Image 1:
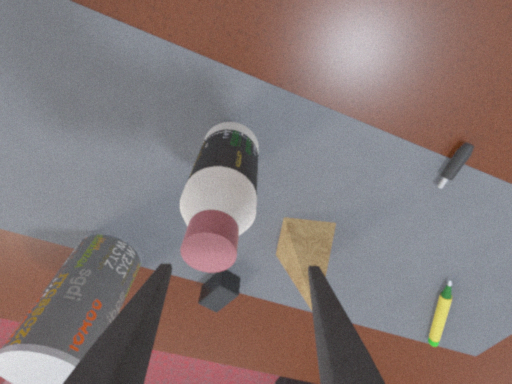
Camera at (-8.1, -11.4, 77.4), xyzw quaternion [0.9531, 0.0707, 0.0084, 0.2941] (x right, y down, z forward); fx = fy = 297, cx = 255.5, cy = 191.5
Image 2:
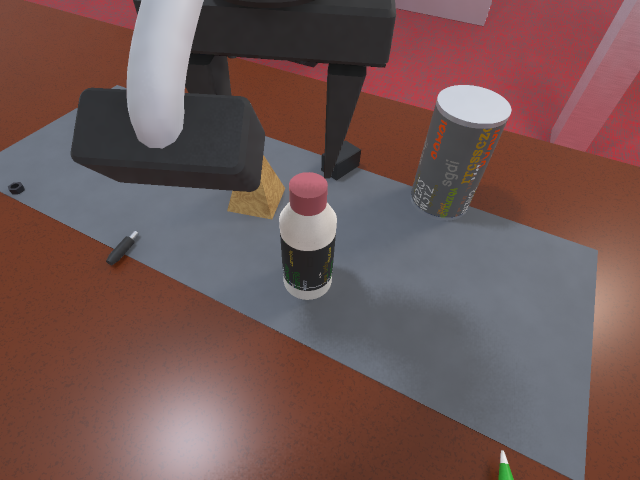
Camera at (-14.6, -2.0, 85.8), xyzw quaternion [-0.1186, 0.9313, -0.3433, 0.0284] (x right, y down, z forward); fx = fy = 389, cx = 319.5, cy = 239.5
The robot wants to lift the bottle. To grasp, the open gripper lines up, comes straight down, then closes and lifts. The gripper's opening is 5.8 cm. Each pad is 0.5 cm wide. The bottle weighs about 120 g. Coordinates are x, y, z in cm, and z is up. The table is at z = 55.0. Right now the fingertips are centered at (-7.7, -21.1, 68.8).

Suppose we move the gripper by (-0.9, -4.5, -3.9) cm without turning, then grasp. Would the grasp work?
No

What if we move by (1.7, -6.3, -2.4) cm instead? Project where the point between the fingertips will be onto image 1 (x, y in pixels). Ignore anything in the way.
(257, 309)

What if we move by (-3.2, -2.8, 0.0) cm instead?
(164, 299)

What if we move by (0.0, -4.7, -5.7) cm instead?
(237, 249)

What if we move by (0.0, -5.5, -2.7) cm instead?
(232, 294)

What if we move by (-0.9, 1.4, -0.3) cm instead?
(222, 235)

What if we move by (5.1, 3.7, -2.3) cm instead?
(370, 181)

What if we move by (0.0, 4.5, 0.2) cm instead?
(253, 180)
